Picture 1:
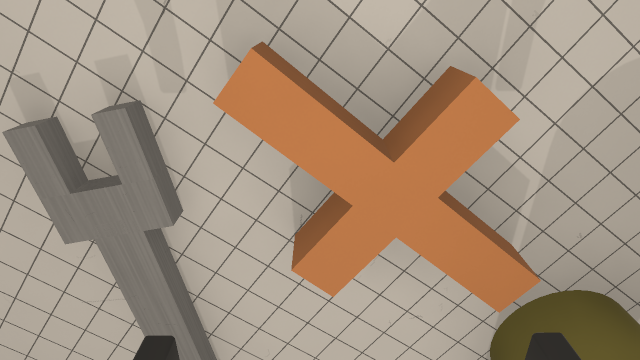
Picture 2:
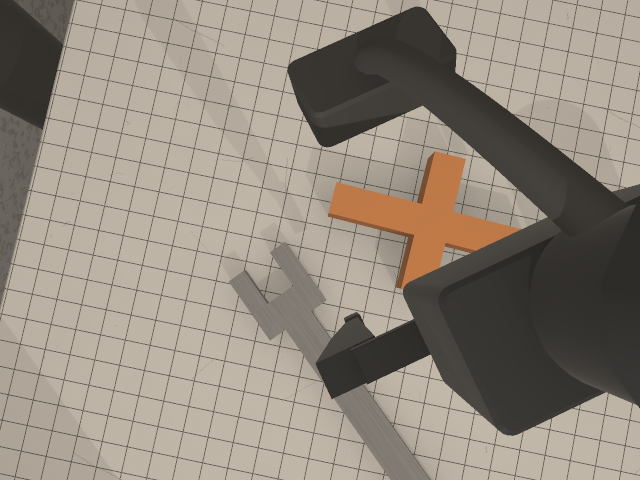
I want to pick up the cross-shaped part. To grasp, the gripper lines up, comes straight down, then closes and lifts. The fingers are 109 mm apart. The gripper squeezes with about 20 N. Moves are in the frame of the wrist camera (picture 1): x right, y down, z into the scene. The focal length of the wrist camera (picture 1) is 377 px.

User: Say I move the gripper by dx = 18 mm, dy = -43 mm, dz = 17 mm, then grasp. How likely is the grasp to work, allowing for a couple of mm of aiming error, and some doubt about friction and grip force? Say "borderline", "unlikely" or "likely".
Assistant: borderline
